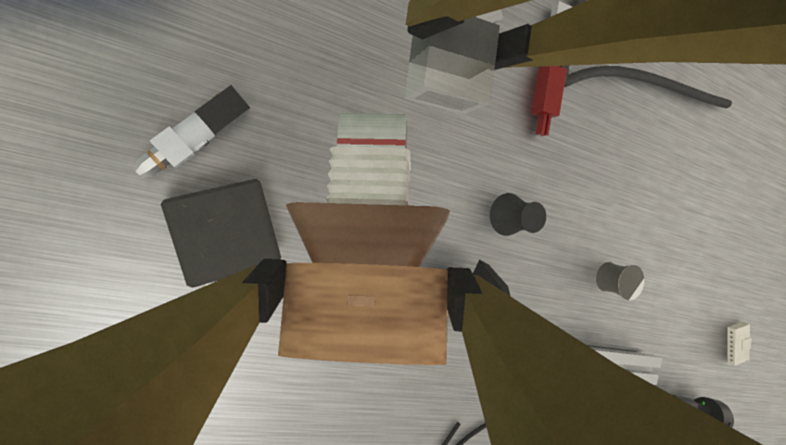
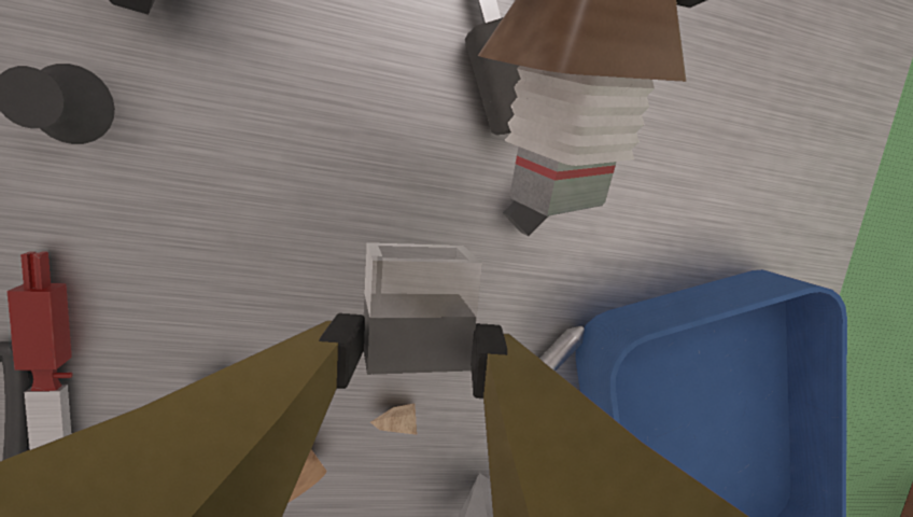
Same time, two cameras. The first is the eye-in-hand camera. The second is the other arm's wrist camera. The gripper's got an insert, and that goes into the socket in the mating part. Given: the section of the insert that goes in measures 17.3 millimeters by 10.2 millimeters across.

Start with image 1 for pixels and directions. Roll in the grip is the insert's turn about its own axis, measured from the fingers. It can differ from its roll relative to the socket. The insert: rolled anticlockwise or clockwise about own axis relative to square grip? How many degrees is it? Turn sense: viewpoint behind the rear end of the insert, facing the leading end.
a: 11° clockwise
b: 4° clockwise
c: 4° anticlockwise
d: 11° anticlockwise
c

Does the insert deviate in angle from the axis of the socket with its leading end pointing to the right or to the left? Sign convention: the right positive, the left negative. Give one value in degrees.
-5

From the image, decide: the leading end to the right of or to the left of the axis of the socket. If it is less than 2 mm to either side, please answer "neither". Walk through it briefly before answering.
Leading end at [374, 121], socket at [446, 101]
Gap along the axis ≈ 13.3 mm
Pushed straight in, it lands at [381, 72]
Its miss has a component of 68.0 px to the left
Scale that way ≈ 3.48 px/mm
Offset = 68.0 / 3.48 = 19.5 mm
Answer: left

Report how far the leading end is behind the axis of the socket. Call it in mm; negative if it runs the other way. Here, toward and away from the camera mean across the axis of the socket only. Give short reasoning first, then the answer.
Image 1: leading end at [374, 121], socket at [446, 101]
Image 2: leading end at [557, 202], socket at [422, 252]
Let g be the gap along the axis, d the offset away from image 1's camera, and s the offset to the right in image 1
s ≈ -19.5 mm
In image 1 it looks 7.1 mm out along the axis: 0.96 g + 0.3 d + 0.02 s = 7.1
In image 2 it looks 26.1 mm across the axis (right is positive): -0.54 d - 0.84 s = 26.1
Solving: g = 13.4 mm, d = -18.0 mm
Answer: -18.0

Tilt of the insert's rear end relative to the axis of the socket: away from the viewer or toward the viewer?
toward

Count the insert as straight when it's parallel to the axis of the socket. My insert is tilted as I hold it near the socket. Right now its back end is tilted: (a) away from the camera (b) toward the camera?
b

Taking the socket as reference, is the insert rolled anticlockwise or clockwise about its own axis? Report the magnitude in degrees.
anticlockwise, 25°
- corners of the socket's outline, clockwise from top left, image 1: [413, 98], [427, 90], [479, 103], [462, 111]
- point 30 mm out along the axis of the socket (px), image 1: [433, 197]
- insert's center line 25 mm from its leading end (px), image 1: [369, 213]
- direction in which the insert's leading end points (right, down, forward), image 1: [0.04, -0.98, 0.20]
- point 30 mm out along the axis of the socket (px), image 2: [433, 104]
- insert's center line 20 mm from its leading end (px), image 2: [581, 99]
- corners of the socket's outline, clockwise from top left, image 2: [377, 245], [456, 247], [468, 259], [383, 257]
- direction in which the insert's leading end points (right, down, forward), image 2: [-0.13, 0.89, 0.43]
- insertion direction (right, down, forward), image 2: [-0.09, 0.97, 0.24]
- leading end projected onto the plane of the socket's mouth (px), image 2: [548, 266]

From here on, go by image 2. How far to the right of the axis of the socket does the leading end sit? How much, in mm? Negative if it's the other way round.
26.4

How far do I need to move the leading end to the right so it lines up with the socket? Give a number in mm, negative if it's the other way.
-26.4
